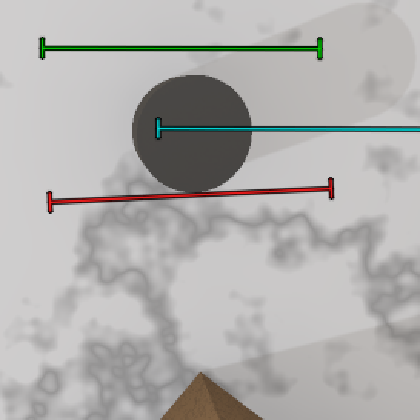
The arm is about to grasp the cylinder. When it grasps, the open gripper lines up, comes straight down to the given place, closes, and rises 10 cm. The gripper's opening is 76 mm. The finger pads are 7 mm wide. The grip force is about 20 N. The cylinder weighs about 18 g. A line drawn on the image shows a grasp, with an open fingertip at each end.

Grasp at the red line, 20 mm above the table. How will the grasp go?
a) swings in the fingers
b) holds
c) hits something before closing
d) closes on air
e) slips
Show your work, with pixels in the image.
Open fingertips: (49, 202) and (331, 188)
Way in: clear.
The fingers overlap it by 10 mm from their tips.
They meet a corner or a slope.
That's too steep for friction to hold.
Answer: e
